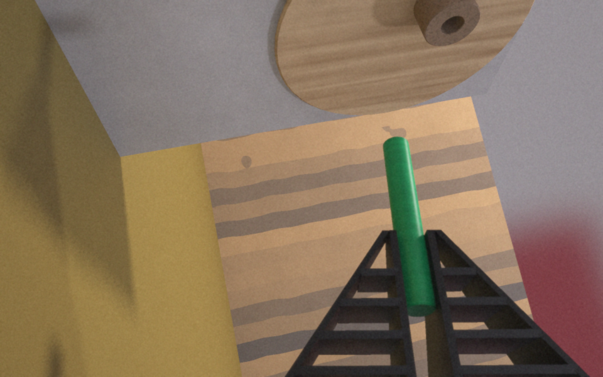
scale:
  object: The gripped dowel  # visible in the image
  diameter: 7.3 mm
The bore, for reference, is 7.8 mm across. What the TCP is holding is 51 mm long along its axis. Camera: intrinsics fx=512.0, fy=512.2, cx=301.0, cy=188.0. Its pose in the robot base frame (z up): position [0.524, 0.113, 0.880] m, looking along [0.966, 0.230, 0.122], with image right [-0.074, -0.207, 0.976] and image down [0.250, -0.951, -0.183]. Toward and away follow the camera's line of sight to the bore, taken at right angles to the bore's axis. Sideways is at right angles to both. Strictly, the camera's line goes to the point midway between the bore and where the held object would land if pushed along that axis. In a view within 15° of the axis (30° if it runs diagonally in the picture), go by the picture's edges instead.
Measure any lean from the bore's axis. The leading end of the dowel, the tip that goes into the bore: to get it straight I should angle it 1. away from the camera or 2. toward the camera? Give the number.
2
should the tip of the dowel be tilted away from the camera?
no
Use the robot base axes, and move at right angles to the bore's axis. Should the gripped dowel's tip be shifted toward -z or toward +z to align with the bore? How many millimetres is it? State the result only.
+z, 33.4 mm
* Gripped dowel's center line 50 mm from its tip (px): x=419, y=306
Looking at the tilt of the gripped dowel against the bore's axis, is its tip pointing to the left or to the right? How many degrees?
Right, 7°
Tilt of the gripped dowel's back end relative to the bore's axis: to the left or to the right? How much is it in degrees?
Left, 7°
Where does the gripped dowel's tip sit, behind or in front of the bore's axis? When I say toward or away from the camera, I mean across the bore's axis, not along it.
In front
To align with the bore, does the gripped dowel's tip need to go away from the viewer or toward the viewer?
Away
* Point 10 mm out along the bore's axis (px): x=463, y=47
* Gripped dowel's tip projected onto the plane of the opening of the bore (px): x=356, y=39
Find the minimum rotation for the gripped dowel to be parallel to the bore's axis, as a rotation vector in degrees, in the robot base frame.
[-13, 3, 10]
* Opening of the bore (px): x=452, y=25
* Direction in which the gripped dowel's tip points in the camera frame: [0.01, -0.79, 0.62]
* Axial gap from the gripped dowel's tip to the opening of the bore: 41.8 mm
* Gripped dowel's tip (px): x=395, y=144
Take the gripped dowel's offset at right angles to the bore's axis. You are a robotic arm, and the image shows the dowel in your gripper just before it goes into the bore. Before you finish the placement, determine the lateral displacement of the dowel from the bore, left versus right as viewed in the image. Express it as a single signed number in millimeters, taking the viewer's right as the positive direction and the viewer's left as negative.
-29.4 mm
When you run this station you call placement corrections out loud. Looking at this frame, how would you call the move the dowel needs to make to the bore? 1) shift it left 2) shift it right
2
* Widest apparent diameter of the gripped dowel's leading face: 26 px
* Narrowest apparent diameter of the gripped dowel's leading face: 17 px
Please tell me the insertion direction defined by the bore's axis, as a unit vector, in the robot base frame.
[0.25, 0.97, 0.00]
